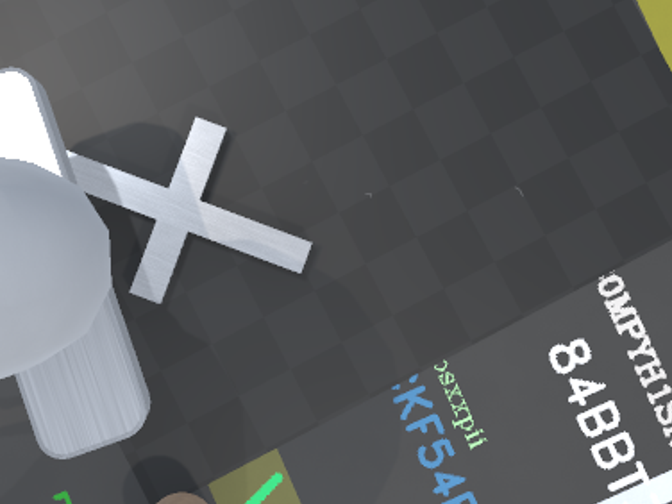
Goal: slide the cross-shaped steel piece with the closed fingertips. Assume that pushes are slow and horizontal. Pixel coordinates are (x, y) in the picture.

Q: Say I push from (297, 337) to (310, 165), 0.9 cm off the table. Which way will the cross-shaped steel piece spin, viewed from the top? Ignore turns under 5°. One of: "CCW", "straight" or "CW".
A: CCW
